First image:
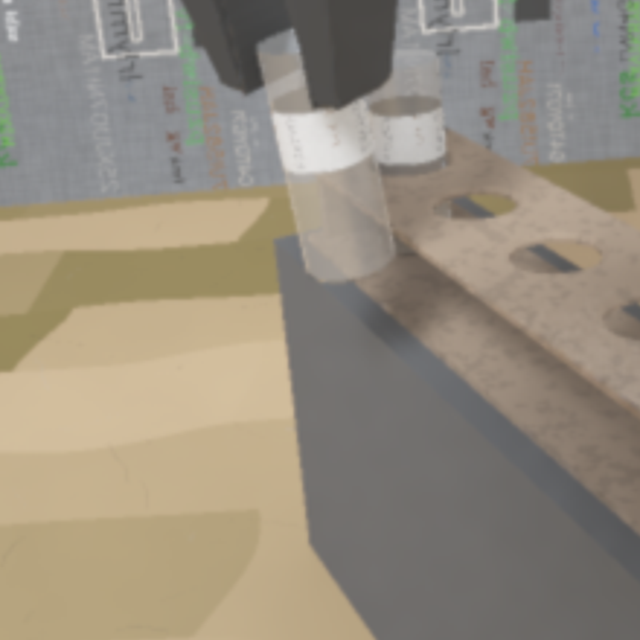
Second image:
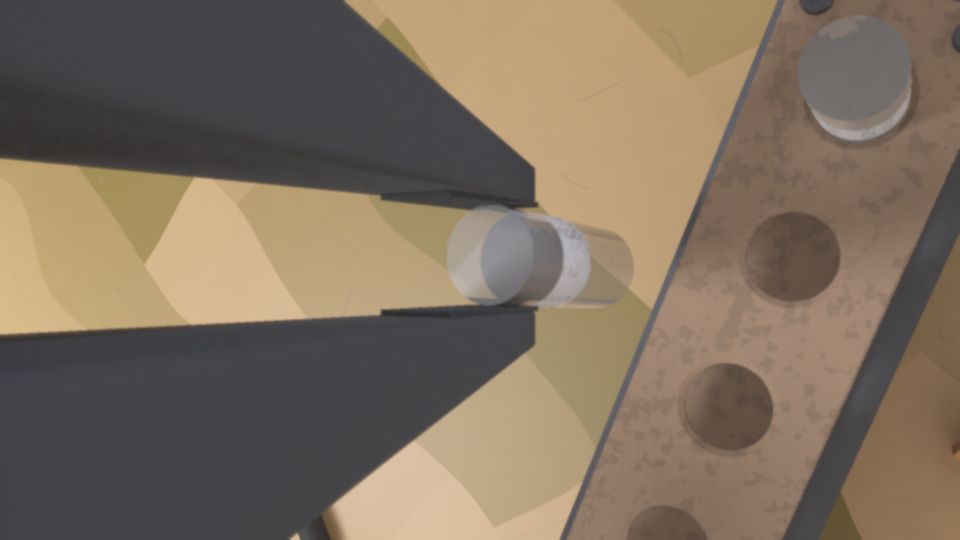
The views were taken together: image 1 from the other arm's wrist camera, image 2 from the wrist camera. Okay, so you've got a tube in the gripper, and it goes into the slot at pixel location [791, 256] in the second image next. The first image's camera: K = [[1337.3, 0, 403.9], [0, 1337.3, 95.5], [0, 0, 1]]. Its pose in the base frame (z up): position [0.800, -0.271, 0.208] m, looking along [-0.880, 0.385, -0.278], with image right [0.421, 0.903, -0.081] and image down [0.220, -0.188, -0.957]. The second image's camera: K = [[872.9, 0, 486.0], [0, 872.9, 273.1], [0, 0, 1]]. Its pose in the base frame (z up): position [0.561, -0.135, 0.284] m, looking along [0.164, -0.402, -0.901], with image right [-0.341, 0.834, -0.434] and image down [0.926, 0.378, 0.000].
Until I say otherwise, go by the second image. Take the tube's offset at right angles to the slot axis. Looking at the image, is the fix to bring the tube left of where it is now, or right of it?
The fix is to bring it right.

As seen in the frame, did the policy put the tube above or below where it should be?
Below

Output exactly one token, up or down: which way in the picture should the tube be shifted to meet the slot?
up

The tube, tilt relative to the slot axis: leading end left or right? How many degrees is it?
5° right

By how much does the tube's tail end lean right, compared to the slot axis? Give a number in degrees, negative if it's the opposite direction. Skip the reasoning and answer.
-5

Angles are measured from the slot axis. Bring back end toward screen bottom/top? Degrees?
Toward screen bottom, 3°

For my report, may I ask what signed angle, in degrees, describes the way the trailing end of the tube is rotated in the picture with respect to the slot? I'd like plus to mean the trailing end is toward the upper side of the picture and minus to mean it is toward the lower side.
+3°
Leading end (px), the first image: (351, 264)
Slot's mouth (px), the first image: (475, 202)
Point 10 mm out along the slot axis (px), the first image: (471, 157)
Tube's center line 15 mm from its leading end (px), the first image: (336, 191)
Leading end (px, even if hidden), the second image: (597, 268)
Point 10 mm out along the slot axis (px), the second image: (784, 255)
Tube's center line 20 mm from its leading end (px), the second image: (554, 262)
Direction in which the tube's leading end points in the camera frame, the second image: [0.52, 0.04, 0.85]
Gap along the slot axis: 0.9 mm
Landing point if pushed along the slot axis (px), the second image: (599, 268)
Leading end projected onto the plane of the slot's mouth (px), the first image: (352, 268)

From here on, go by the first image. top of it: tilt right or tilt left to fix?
right

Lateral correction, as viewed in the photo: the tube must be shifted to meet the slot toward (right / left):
Right
